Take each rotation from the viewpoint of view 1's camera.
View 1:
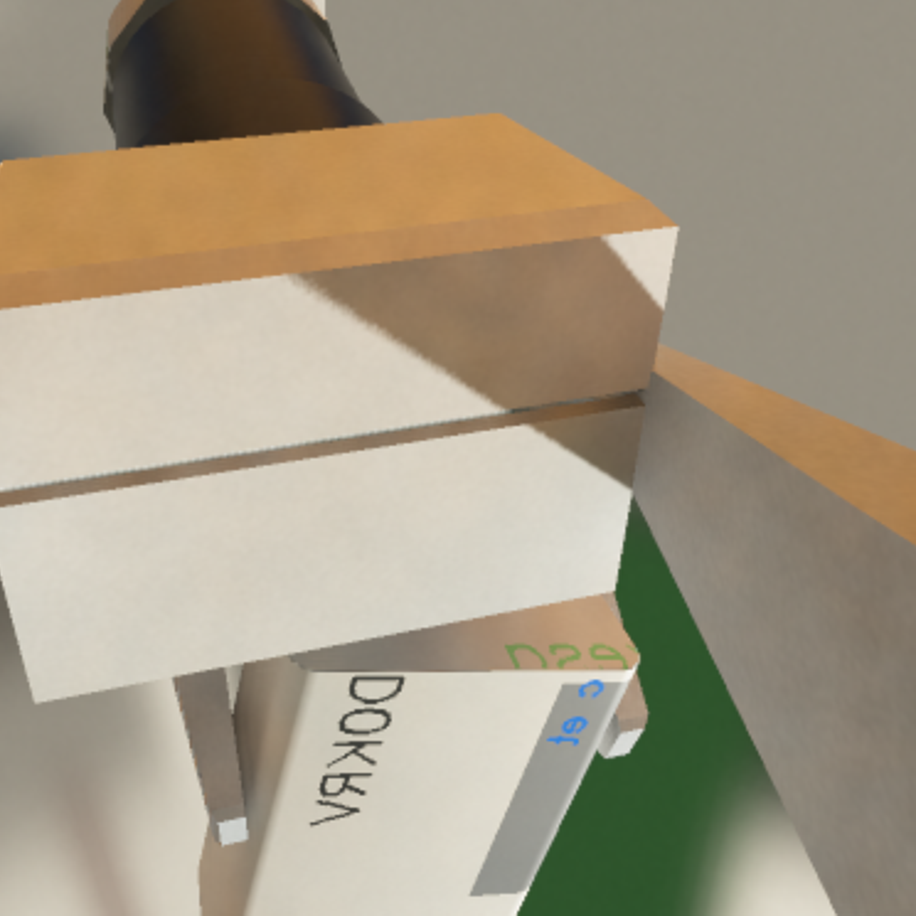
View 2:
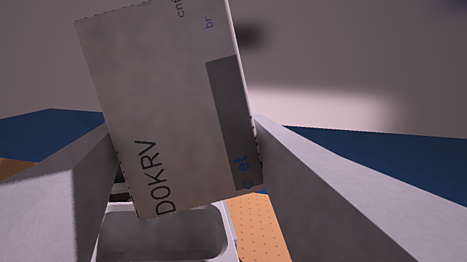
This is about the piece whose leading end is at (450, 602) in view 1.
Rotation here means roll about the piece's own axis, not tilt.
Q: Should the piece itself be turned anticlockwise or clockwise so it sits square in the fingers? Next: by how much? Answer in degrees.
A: anticlockwise, 1.8°

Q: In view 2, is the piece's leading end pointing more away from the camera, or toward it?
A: away

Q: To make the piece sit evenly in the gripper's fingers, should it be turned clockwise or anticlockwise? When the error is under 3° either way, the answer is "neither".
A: neither
